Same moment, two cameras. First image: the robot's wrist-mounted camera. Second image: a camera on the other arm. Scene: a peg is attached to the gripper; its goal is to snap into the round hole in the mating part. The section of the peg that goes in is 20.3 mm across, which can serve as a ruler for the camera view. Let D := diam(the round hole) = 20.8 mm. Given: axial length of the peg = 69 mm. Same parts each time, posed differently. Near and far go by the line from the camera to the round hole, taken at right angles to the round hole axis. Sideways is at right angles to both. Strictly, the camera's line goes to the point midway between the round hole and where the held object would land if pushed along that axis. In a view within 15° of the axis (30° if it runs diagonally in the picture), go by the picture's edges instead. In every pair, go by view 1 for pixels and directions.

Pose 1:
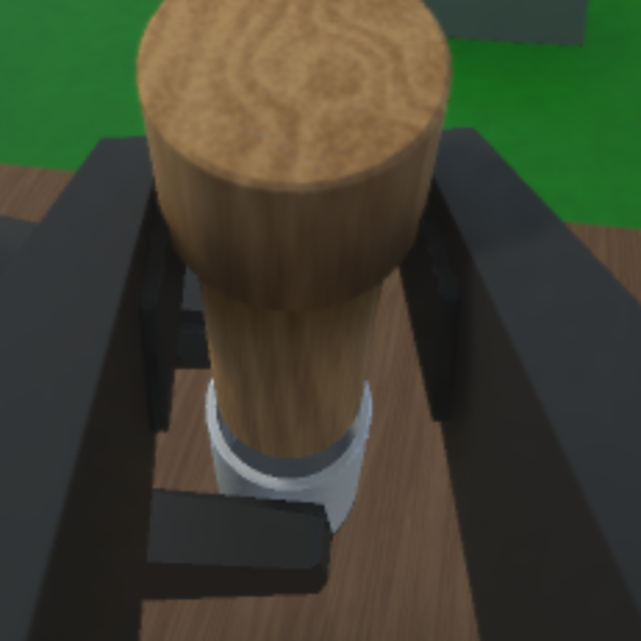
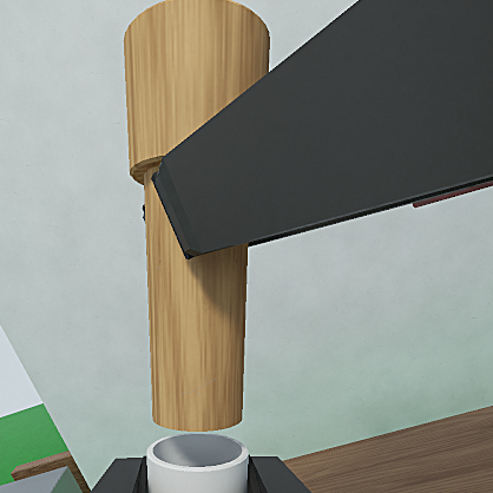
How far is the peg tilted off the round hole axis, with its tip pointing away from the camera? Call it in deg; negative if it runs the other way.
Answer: 0.0
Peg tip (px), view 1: [289, 381]
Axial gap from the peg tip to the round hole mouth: 8 mm

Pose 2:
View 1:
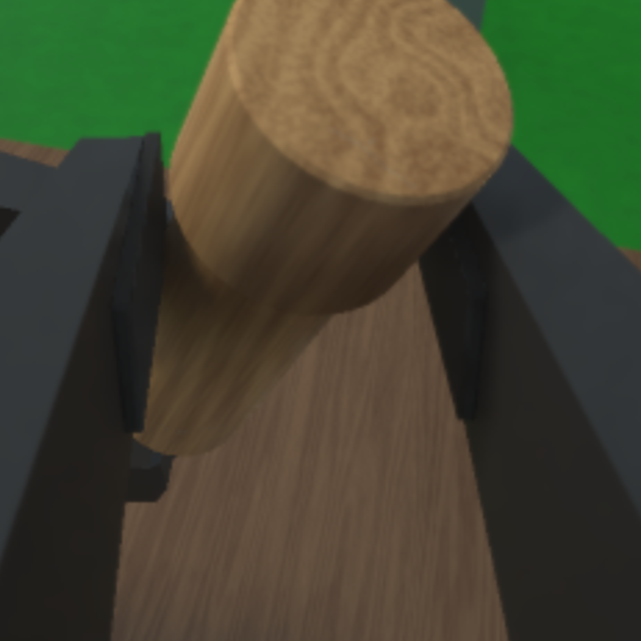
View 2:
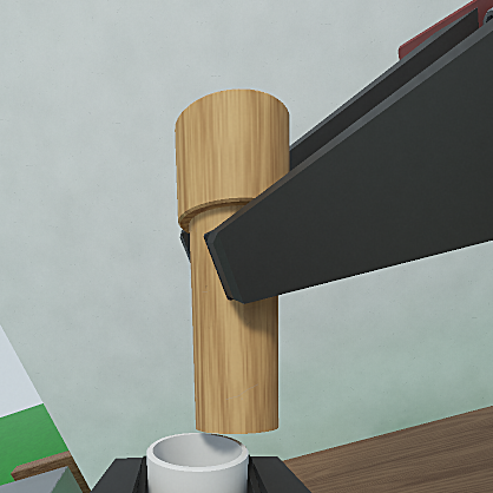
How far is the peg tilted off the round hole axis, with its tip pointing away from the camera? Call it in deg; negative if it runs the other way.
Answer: -0.3
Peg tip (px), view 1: [181, 377]
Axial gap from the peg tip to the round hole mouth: 3 mm

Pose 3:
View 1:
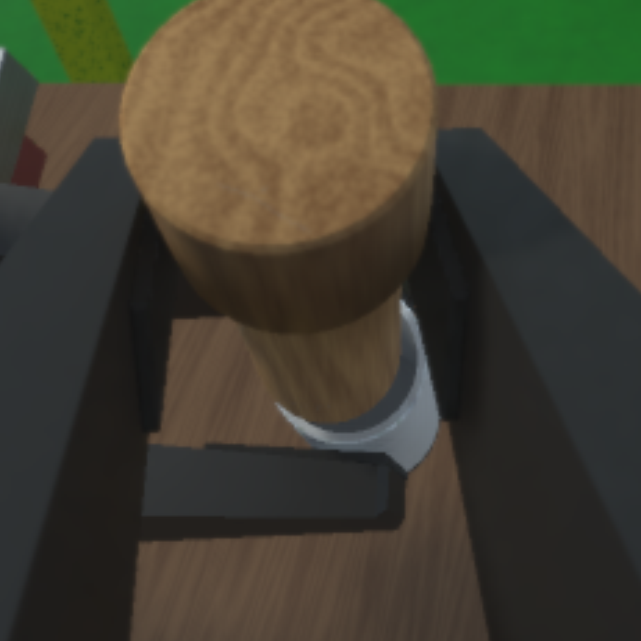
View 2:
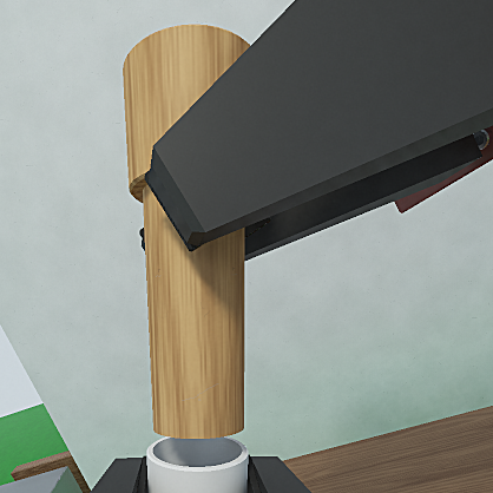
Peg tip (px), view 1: [327, 347]
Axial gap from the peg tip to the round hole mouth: 6 mm
